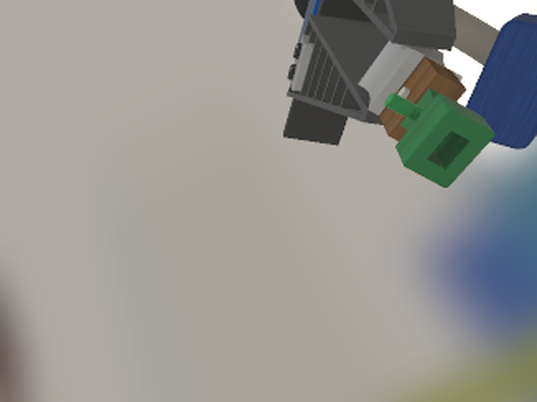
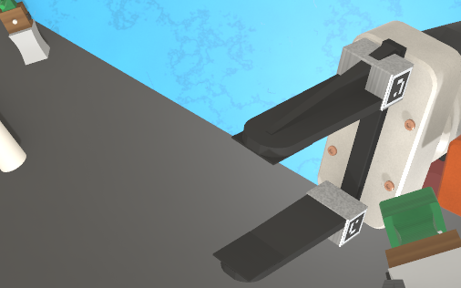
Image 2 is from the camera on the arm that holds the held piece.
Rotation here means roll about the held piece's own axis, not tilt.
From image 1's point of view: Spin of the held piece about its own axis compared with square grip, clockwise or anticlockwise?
Clockwise
